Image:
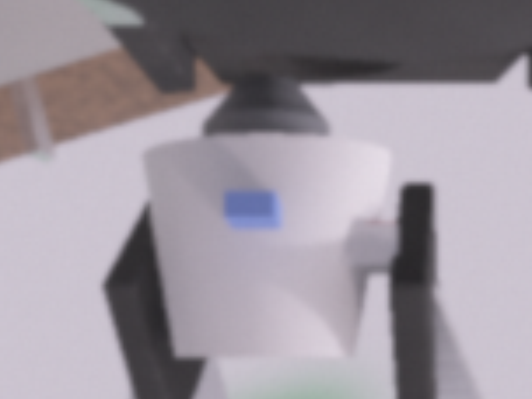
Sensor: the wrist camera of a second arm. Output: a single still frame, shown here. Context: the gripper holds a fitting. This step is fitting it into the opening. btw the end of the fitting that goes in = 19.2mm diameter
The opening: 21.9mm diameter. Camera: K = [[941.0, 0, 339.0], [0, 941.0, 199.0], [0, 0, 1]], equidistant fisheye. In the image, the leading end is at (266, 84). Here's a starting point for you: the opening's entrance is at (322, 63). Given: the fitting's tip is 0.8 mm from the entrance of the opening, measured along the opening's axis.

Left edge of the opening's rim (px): (242, 63)
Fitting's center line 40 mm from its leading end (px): (264, 356)
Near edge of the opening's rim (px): (325, 47)
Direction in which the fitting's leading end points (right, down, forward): [-0.01, -0.98, 0.18]
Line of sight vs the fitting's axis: 73°
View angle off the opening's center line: 79°
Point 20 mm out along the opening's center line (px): (323, 211)
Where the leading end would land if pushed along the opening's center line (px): (266, 79)
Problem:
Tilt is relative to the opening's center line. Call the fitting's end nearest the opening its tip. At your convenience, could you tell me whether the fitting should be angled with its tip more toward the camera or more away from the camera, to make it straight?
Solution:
Toward
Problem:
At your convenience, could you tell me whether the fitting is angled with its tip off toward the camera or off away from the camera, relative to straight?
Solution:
Away
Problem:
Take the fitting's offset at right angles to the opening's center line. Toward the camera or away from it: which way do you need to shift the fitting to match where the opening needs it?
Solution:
Toward
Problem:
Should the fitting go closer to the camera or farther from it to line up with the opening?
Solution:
Closer
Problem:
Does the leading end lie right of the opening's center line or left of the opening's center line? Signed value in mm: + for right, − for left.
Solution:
-7.9
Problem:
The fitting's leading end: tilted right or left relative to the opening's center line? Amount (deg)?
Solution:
0°
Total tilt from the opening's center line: 8°
